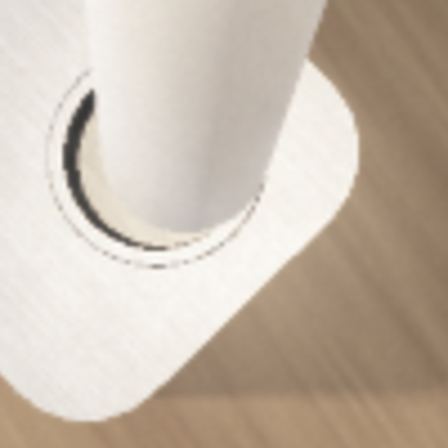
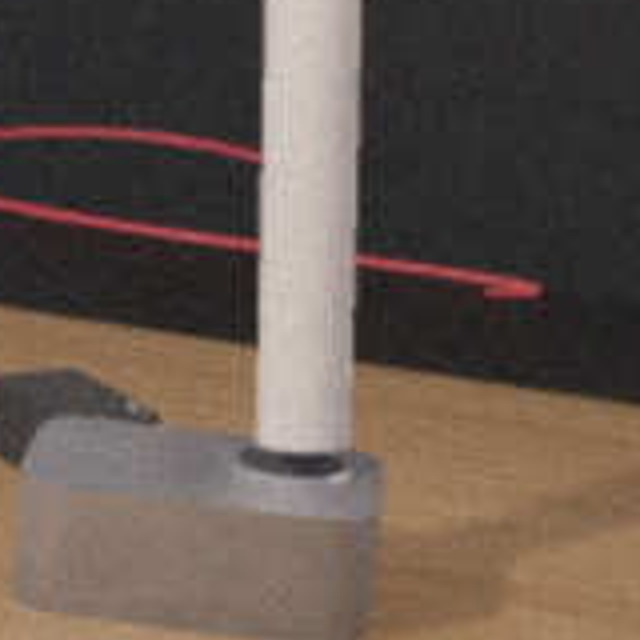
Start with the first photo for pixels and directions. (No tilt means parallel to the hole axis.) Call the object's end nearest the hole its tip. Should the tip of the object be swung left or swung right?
It should be swung right.

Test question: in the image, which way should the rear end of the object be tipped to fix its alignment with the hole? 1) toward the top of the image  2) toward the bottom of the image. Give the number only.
2

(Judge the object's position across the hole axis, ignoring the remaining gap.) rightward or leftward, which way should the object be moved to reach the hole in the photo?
leftward
